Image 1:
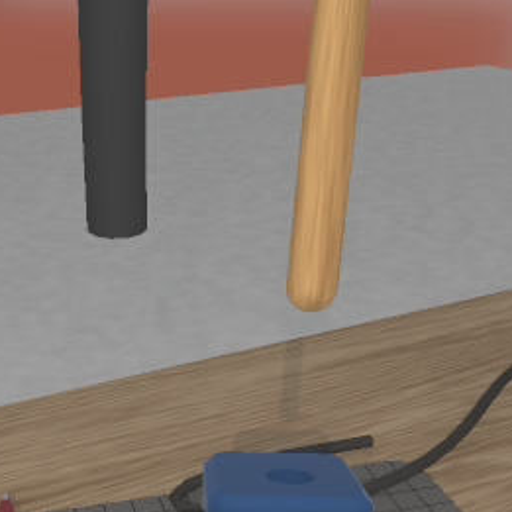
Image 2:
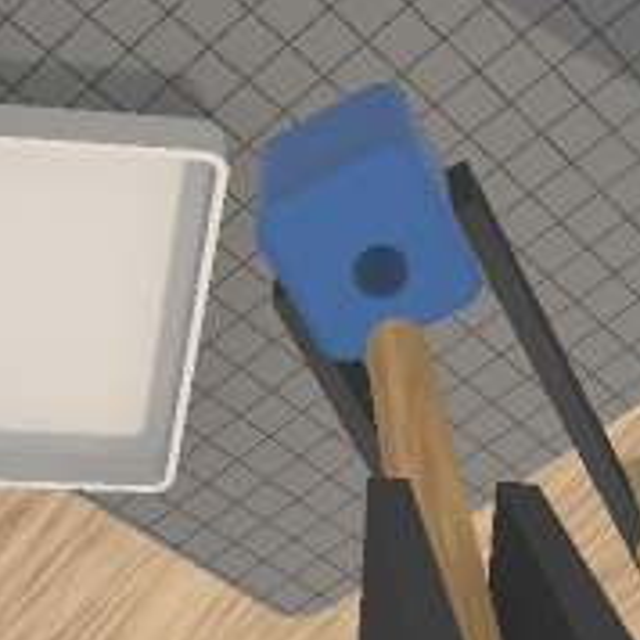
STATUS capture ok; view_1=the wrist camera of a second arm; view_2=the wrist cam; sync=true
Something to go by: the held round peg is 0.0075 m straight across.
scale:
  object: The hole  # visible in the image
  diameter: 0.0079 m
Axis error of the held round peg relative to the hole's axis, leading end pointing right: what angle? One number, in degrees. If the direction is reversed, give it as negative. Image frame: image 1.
-2

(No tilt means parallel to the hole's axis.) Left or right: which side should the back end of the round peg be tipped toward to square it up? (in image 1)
Left

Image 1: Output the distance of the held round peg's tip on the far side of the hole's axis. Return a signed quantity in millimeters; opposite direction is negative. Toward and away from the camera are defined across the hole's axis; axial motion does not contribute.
+2.3

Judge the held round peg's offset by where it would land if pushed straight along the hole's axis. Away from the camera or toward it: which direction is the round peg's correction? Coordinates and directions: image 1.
Toward the camera.

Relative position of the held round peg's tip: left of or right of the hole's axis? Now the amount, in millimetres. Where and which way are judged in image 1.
right, 1.1 mm

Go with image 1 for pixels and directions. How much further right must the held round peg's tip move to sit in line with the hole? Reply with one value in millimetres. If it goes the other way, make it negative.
-1.1

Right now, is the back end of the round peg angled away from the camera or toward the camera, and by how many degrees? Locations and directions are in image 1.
Away from the camera, 3 degrees
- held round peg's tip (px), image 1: [309, 311]
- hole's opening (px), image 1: [289, 476]
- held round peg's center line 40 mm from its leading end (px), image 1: [340, 13]
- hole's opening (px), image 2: [381, 272]
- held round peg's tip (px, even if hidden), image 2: [395, 337]
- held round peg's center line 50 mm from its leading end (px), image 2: [436, 547]
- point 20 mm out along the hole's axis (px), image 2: [390, 338]
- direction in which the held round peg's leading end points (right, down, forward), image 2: [0.02, -0.44, 0.90]
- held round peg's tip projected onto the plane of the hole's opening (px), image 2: [383, 254]
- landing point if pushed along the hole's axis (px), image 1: [297, 472]
